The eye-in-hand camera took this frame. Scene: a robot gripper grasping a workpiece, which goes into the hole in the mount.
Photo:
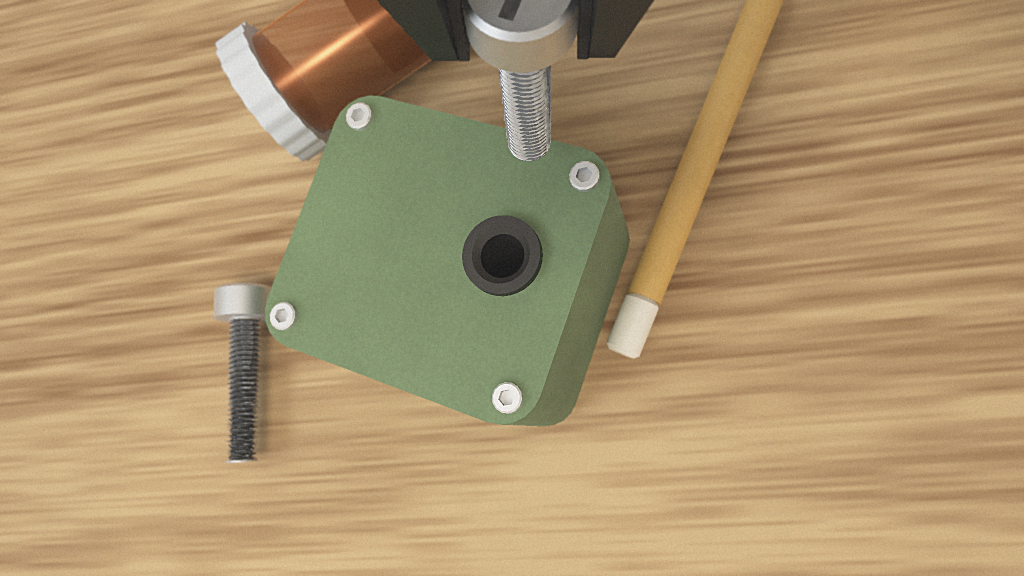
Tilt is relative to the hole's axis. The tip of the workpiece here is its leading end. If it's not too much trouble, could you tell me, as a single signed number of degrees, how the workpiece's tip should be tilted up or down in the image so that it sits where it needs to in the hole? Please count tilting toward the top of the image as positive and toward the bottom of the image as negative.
+4°
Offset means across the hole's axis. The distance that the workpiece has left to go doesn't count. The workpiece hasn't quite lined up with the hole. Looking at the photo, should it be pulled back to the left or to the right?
It should be pulled back to the left.
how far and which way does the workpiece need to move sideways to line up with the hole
7 mm left
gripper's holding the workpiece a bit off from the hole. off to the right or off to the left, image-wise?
to the right
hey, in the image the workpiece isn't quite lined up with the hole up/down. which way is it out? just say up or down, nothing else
up
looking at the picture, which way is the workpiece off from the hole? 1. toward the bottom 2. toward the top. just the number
2
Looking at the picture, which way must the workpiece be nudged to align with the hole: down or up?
Down
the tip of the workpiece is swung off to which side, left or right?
left
